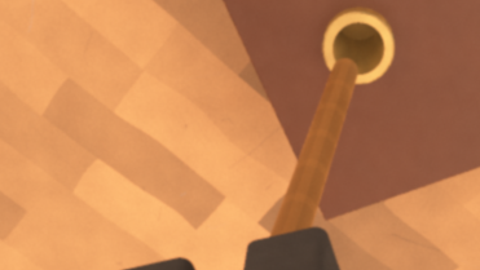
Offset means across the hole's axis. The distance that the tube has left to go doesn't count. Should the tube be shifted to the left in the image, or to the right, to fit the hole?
It should be shifted to the right.
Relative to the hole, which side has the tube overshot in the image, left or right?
Left
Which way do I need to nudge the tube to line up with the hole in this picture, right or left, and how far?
Right, 2.7 mm
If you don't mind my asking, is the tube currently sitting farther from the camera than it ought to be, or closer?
farther
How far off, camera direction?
2.6 mm too far from the camera.
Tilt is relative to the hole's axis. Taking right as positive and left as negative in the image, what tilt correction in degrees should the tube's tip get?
-6°
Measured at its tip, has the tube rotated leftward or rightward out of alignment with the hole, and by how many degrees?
Rightward, 6°
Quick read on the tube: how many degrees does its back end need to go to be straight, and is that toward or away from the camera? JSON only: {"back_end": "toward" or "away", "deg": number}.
{"back_end": "toward", "deg": 6}
